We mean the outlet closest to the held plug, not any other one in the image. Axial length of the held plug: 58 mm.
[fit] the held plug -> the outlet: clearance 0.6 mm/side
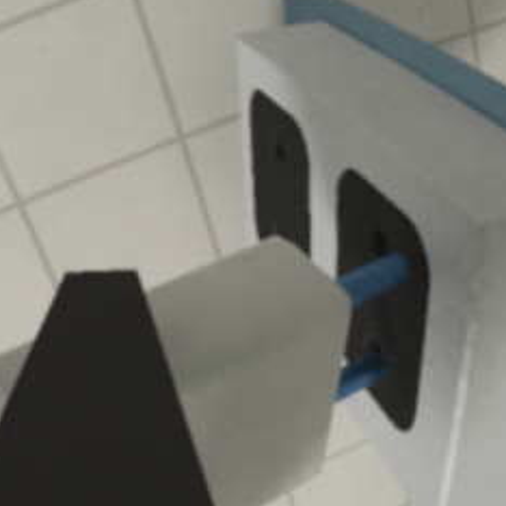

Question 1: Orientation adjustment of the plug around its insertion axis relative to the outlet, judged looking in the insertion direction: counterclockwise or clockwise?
counterclockwise
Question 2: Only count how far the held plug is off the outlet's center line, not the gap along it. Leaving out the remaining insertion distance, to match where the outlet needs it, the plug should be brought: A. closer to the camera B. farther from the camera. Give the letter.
B
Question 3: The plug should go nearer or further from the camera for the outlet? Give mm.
Further, 9 mm.
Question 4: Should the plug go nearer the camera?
No
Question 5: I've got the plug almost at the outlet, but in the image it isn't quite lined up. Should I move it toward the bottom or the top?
top
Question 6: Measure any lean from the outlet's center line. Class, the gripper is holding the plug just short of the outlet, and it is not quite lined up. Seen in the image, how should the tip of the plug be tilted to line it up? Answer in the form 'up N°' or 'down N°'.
down 11°
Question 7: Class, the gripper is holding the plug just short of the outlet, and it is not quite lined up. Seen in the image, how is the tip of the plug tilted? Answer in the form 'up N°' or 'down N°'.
up 11°
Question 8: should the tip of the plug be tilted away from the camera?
no
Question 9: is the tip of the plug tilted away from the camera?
yes
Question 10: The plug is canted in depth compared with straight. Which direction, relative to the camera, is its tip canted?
Away from the camera
